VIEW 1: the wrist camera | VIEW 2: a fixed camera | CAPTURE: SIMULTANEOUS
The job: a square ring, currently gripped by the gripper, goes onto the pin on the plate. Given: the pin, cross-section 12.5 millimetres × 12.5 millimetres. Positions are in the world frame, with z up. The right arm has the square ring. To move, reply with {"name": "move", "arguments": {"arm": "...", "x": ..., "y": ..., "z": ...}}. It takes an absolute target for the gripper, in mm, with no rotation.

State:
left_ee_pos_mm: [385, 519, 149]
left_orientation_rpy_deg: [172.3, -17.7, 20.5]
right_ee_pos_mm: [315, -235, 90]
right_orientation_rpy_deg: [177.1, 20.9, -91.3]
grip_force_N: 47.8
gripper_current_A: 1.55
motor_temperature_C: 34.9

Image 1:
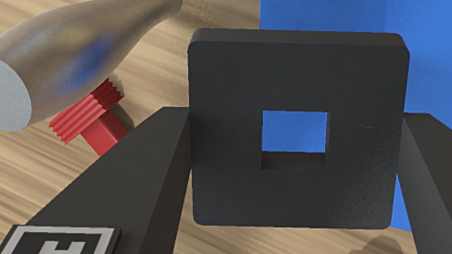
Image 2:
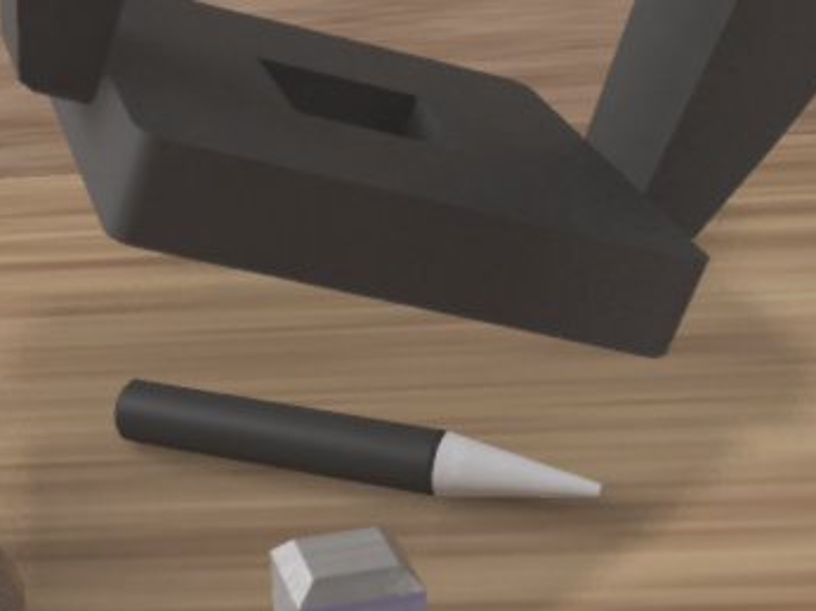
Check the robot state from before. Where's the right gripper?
[315, -235, 90]
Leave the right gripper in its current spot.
{"name": "move", "arguments": {"arm": "right", "x": 315, "y": -235, "z": 90}}
